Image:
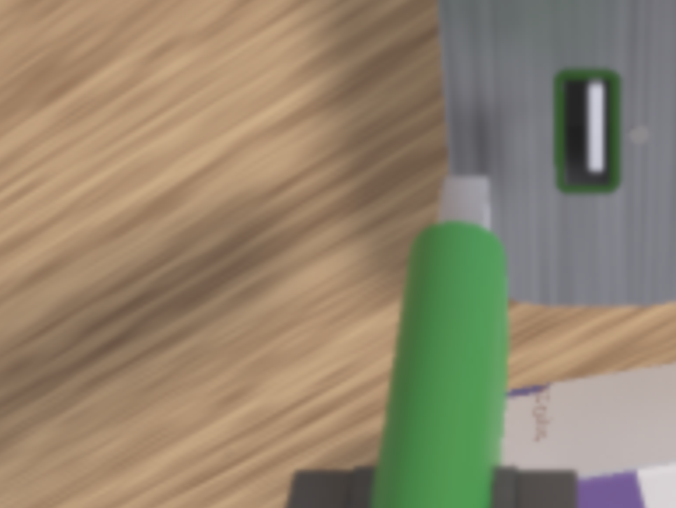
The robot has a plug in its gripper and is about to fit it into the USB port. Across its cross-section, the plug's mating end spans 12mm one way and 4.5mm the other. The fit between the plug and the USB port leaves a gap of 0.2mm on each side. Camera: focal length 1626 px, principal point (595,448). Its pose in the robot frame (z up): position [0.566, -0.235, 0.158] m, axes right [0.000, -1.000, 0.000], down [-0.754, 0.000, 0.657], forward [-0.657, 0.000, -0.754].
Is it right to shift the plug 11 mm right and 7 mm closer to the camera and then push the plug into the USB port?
Yes. It's already straight, so go ahead.
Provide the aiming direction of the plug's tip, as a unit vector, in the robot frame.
[0.00, 0.00, -1.00]
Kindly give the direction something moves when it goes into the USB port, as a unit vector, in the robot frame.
[0.00, 0.00, -1.00]
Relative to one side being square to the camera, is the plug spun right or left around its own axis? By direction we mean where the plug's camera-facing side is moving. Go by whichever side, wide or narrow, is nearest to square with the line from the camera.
Left
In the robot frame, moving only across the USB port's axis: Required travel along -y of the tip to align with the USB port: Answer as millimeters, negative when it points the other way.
12
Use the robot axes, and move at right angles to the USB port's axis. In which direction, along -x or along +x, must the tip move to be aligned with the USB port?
+x
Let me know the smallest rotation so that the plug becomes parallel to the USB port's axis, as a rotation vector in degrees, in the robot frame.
[0, 0, 0]
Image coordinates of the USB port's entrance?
(587,133)
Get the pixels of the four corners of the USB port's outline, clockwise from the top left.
(562,78), (611,78), (611,185), (564,185)
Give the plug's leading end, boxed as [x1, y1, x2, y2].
[442, 174, 493, 276]
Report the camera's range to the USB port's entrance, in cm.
16.8 cm
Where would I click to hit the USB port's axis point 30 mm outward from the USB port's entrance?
(586,309)
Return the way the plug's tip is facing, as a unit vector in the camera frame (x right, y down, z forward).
[0.00, -0.66, 0.75]
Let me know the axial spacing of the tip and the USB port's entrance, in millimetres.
8
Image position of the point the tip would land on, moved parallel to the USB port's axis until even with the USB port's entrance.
(472,185)
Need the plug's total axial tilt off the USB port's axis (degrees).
0
